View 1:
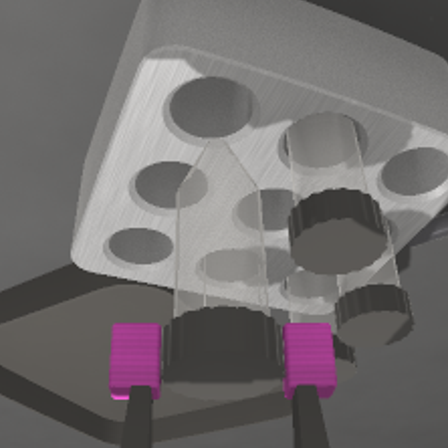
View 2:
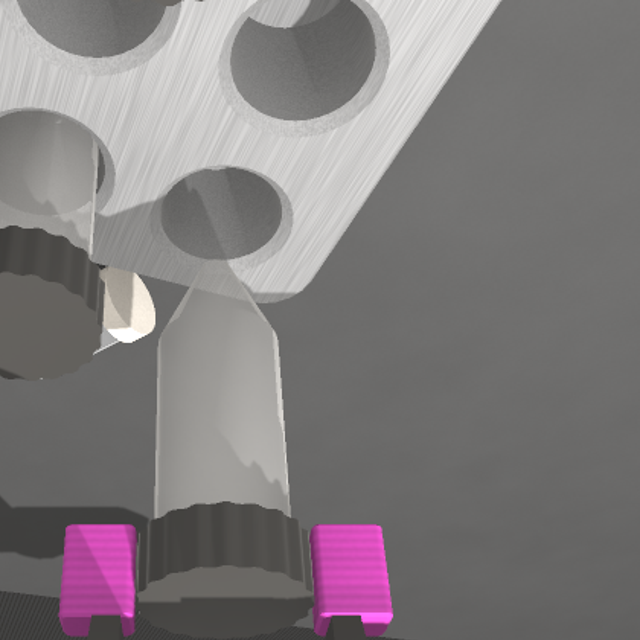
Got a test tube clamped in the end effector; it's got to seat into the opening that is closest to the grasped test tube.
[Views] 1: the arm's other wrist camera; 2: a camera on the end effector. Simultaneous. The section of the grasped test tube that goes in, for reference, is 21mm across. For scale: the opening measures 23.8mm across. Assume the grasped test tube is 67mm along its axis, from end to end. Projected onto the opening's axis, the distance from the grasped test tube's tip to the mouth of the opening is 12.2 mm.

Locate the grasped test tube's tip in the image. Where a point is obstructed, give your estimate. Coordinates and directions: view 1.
[216, 144]
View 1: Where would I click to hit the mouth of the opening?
[211, 113]
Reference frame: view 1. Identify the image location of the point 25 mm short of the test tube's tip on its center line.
[219, 217]
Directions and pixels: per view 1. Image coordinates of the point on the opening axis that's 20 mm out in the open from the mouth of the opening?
[212, 165]
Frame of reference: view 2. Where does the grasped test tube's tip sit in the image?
[216, 269]
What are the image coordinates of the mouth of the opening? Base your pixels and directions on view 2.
[221, 223]
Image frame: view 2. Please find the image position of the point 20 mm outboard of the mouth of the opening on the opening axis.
[224, 300]
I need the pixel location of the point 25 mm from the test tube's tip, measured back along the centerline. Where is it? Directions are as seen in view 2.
[218, 375]
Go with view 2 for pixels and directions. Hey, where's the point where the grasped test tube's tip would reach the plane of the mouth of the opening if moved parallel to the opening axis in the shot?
[214, 223]
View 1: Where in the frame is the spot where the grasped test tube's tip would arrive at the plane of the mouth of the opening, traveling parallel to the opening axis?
[216, 113]
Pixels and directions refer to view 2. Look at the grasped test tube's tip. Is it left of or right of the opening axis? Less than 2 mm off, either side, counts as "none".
none
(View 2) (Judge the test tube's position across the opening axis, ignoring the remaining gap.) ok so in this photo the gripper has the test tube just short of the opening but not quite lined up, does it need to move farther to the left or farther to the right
farther to the right
